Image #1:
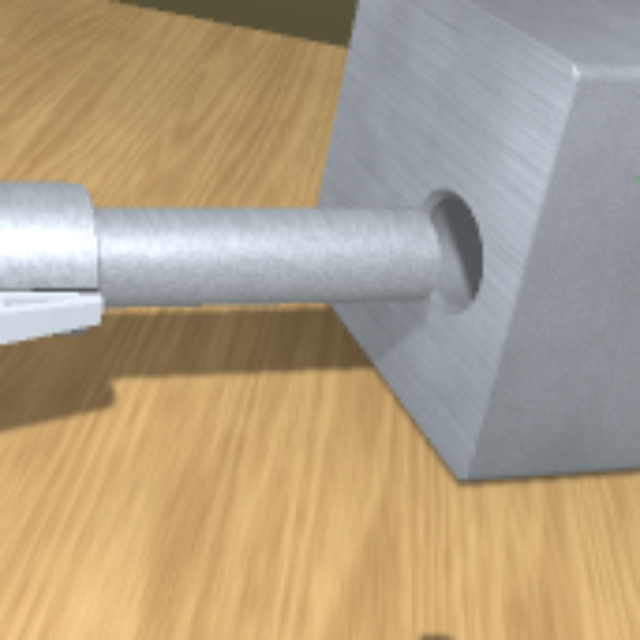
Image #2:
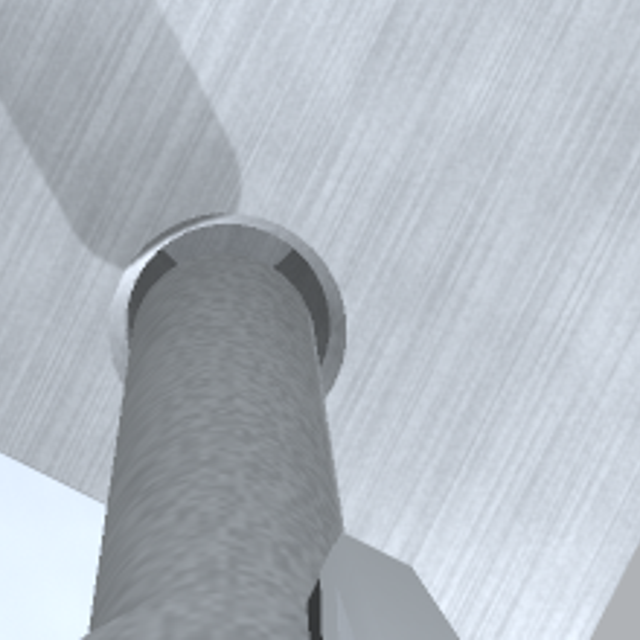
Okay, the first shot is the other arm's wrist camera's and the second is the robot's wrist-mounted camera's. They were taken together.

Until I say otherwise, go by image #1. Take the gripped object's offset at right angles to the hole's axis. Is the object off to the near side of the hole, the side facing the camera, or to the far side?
far
